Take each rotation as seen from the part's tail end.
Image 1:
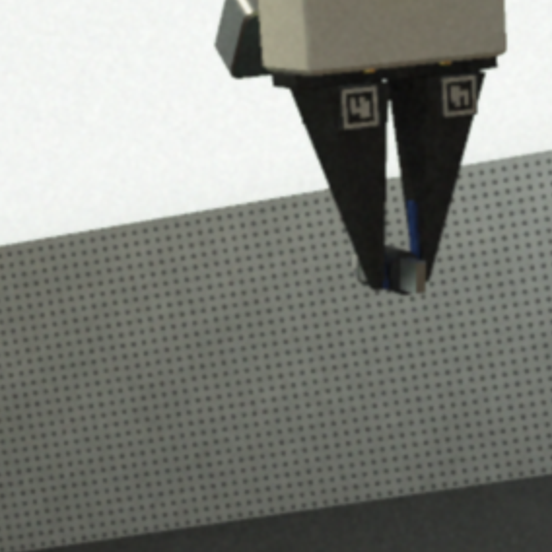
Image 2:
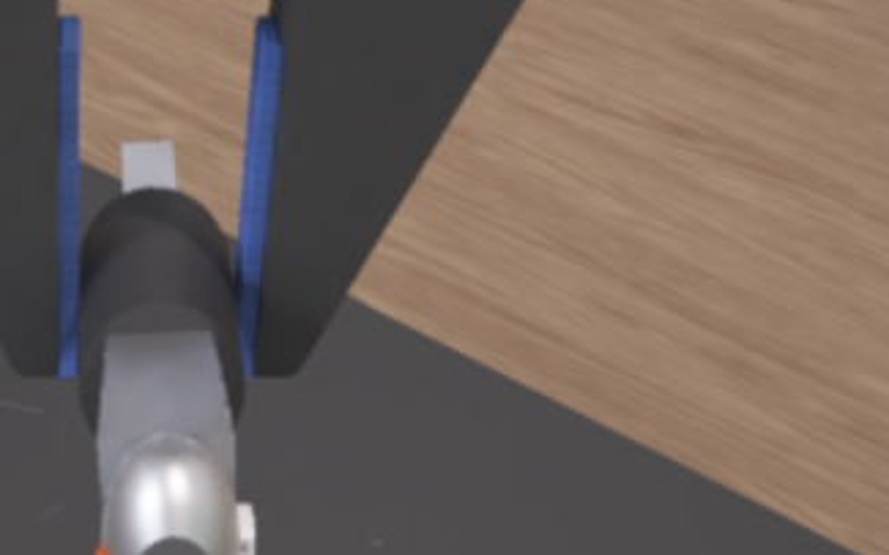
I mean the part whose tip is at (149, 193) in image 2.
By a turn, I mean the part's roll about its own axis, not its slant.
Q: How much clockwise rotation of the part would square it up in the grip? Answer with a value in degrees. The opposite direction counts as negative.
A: +4
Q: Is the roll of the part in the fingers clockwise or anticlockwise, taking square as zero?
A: anticlockwise
